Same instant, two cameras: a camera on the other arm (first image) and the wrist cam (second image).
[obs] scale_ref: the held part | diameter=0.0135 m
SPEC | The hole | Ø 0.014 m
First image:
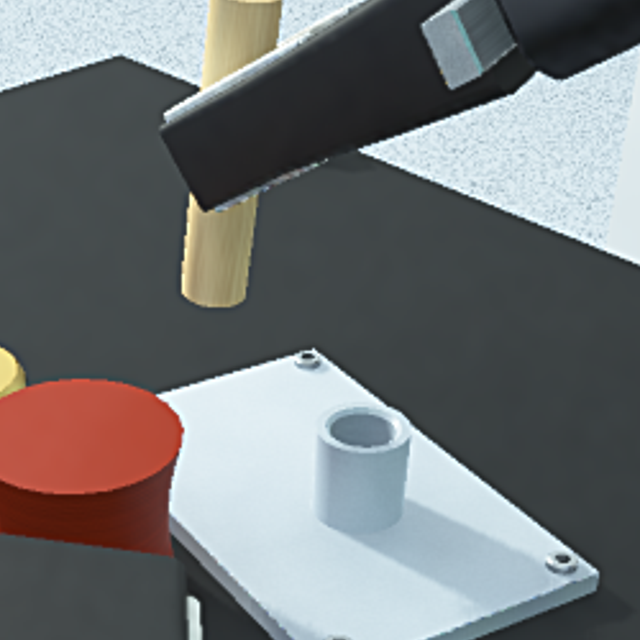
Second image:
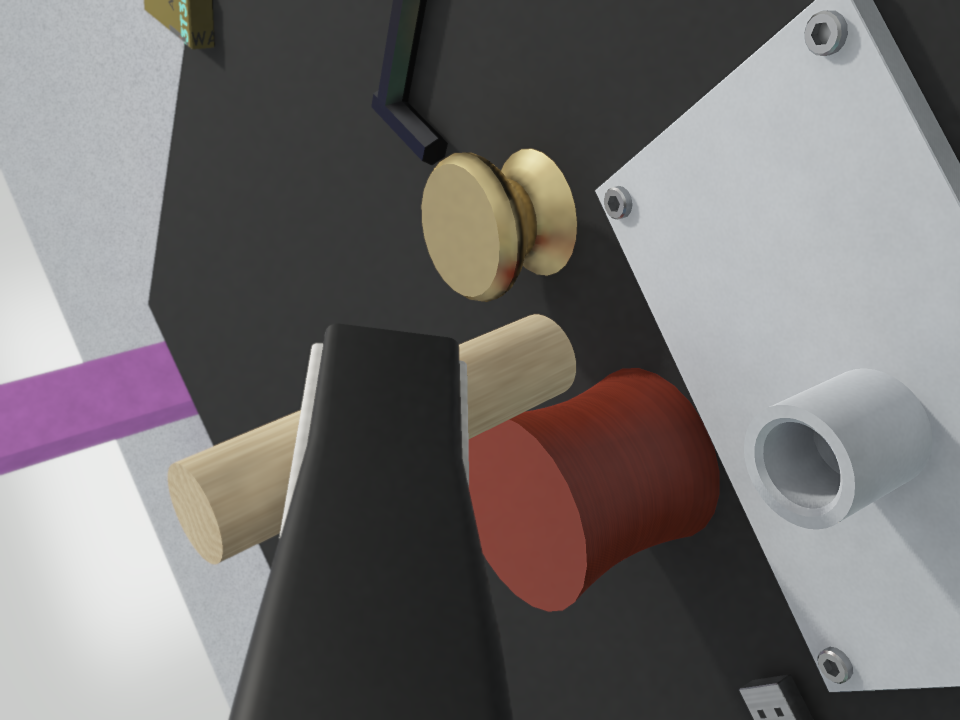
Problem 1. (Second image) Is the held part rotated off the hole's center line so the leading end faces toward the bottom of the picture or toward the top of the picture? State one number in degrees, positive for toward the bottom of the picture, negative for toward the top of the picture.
-5
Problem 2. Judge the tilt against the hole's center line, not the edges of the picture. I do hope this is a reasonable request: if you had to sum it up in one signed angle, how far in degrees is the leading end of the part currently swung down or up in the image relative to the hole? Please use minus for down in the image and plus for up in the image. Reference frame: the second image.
+5°
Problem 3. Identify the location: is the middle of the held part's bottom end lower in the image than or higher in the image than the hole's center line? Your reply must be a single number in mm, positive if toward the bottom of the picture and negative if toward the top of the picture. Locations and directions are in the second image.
-31.3
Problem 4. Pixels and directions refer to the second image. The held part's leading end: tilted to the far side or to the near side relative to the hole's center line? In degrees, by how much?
far side, 4°
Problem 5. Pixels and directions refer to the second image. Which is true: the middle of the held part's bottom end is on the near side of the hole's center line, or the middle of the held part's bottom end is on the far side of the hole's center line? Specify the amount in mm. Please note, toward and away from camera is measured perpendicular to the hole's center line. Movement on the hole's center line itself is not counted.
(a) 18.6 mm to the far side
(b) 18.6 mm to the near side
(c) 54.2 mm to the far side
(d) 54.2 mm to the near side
a
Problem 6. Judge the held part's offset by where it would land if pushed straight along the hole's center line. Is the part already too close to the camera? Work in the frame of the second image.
No
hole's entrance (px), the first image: [363, 427]
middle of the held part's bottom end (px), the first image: [213, 291]
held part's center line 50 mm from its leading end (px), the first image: [240, 52]
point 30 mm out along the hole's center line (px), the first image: [373, 295]
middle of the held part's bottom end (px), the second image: [545, 354]
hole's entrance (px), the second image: [796, 467]
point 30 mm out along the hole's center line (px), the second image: [657, 539]
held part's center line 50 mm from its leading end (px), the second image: [276, 476]
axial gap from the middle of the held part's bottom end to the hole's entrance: 21.5 mm
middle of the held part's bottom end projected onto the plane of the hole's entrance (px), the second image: [640, 321]
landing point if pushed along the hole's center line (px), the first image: [212, 381]
